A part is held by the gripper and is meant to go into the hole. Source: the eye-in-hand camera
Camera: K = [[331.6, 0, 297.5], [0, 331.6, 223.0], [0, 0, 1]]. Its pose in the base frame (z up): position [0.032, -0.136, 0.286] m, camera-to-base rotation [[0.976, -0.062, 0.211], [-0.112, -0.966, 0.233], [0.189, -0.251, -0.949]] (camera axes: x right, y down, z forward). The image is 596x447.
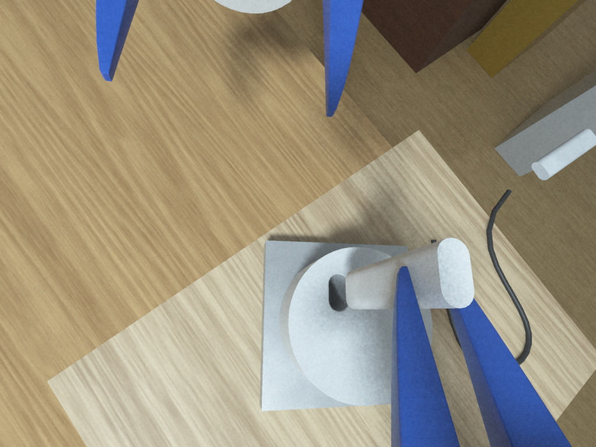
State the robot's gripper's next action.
It's lined up and straight, so slide it straight in.
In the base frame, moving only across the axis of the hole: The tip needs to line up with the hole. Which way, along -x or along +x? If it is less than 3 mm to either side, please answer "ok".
ok
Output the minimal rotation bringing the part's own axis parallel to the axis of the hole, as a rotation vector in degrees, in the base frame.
[0, 0, 0]
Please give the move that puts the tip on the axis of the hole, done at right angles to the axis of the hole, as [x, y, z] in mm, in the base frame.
[0.0, 0.1, 0.0]
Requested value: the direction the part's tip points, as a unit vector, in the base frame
[0.00, 0.00, -1.00]
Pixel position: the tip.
(355, 289)
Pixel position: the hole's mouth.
(338, 292)
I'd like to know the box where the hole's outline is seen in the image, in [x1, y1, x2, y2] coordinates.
[328, 274, 348, 311]
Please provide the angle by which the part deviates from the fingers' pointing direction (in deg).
64
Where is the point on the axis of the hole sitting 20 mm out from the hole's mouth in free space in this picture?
(347, 290)
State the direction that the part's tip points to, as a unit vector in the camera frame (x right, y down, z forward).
[-0.19, 0.25, 0.95]
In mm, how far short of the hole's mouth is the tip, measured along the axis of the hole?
35.6 mm
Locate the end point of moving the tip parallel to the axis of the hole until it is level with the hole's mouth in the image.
(338, 292)
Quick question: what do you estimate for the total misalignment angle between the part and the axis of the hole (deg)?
0
